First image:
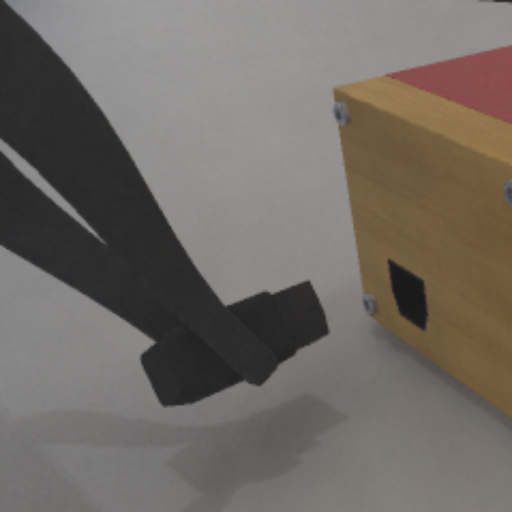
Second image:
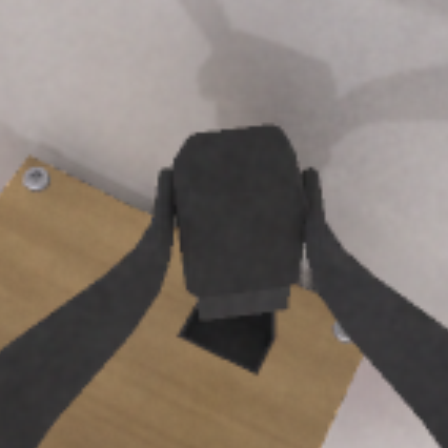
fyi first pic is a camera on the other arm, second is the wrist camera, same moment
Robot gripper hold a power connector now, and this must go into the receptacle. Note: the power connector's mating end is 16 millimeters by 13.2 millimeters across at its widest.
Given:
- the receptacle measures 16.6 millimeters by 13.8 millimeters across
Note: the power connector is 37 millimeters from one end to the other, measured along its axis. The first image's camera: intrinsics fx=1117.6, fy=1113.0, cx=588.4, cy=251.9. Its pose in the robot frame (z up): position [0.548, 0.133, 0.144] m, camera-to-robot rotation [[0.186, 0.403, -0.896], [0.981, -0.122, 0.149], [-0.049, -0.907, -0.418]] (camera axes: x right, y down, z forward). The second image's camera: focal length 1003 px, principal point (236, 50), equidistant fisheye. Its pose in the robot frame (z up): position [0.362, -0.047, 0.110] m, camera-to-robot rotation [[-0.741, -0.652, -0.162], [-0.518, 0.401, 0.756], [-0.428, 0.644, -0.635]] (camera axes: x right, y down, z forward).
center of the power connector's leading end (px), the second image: (238, 285)
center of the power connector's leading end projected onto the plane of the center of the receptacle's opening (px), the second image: (223, 344)
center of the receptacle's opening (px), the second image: (232, 326)
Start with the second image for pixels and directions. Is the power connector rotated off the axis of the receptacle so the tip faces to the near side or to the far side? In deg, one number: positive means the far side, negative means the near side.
-1
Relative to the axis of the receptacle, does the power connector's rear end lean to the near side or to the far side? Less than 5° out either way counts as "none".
none
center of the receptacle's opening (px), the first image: (408, 296)
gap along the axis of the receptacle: 26.4 mm
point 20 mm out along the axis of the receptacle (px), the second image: (245, 281)
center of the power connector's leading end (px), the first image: (308, 313)
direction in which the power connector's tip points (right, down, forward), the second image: [0.00, 0.70, 0.72]
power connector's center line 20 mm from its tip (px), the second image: (238, 223)
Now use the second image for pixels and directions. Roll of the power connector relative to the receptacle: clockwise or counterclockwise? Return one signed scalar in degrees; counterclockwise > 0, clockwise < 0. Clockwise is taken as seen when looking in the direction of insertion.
34
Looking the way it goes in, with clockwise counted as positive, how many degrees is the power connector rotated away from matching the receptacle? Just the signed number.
-34
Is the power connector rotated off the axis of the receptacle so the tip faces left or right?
right
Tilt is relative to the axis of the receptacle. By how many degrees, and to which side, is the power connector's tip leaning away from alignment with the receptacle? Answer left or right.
7 degrees, right
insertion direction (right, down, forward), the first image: [0.79, -0.29, 0.54]
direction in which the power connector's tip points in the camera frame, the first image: [0.70, -0.33, 0.64]
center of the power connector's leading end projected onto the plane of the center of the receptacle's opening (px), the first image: (406, 279)
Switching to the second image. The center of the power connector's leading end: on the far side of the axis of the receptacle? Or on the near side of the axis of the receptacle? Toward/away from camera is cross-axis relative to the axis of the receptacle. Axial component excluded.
near side
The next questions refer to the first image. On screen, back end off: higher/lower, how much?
Lower, 3°
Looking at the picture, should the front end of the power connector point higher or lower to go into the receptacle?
lower
